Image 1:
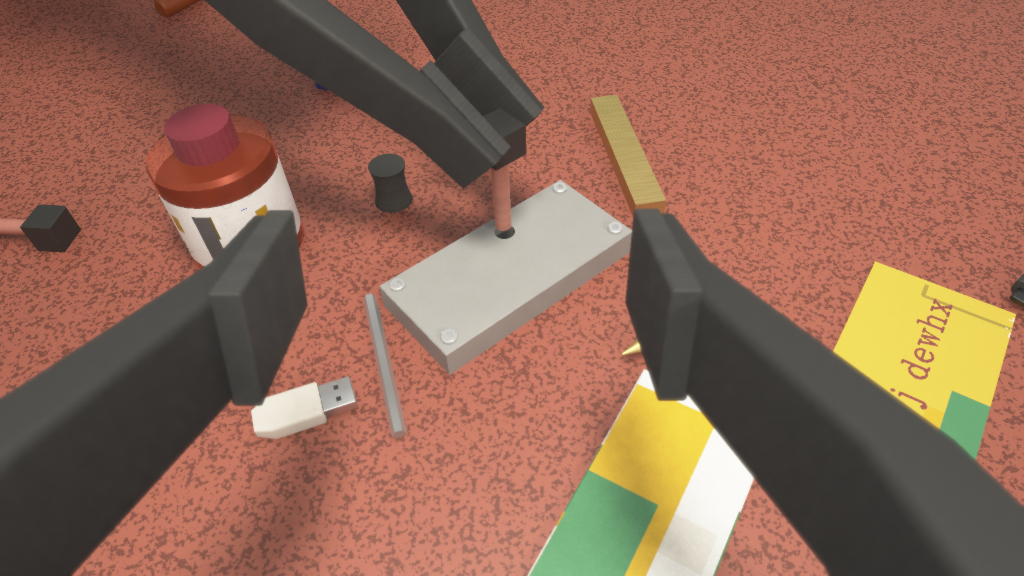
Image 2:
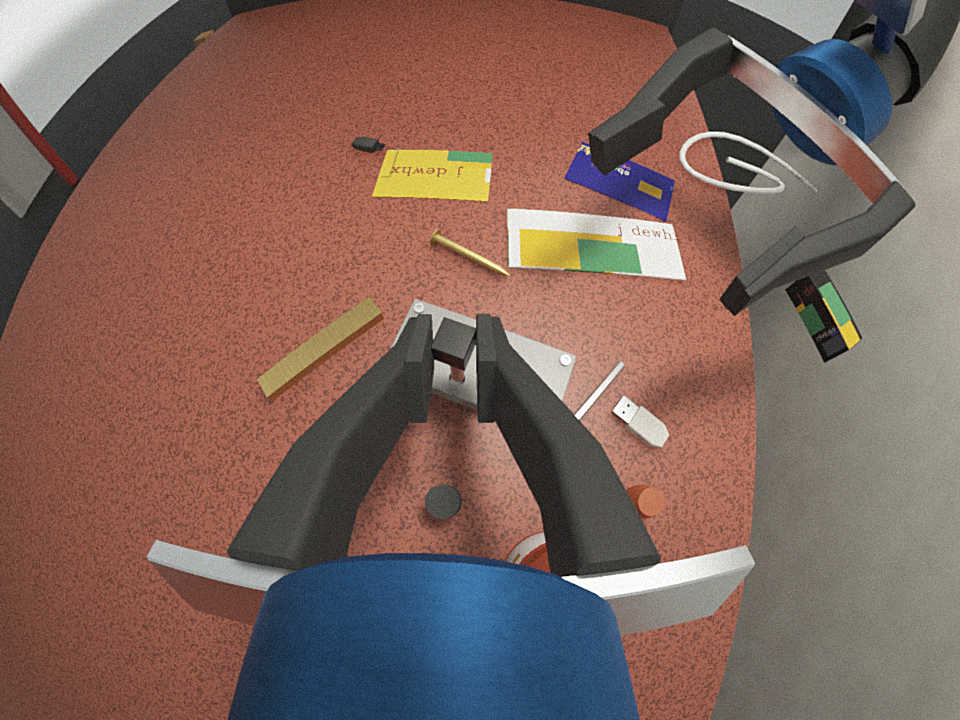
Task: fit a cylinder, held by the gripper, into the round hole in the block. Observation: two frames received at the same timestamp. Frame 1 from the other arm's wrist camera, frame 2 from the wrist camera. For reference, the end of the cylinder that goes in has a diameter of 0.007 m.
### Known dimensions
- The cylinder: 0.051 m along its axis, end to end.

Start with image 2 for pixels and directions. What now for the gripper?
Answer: Move the cylinder 1 mm left. Then push it straight in.
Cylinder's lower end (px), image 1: [503, 225]
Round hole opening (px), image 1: [504, 231]
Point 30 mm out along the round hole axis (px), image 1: [501, 177]
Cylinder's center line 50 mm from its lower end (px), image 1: [497, 126]
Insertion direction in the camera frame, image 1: [0.04, 0.66, 0.75]
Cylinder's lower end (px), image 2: [458, 375]
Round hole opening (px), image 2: [457, 377]
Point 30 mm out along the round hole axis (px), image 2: [454, 359]
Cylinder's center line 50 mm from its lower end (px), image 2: [453, 339]
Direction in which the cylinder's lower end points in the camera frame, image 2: [-0.02, 0.34, 0.94]
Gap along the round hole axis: 5 mm
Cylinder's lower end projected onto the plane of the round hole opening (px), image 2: [458, 378]
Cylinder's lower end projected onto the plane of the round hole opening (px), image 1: [503, 232]
